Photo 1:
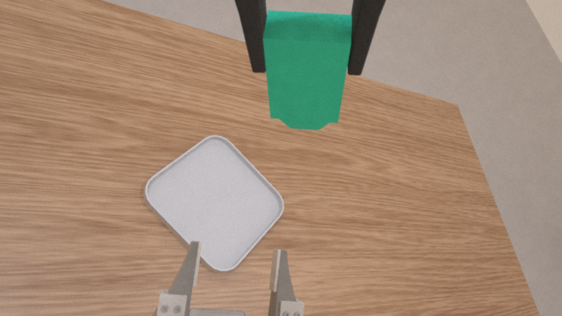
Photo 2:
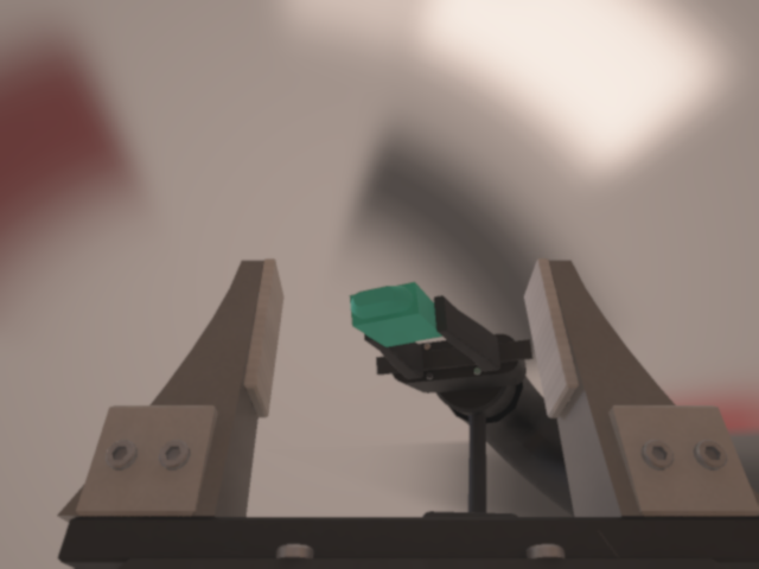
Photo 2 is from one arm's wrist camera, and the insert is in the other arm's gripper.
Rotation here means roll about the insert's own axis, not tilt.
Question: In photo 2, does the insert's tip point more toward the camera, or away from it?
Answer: toward

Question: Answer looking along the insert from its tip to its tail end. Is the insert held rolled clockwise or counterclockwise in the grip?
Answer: counterclockwise

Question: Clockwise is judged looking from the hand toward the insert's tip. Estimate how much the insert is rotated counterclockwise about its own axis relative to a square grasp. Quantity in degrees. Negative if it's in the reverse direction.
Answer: -3

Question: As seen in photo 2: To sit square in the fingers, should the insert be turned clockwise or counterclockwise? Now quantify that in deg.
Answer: clockwise, 3°
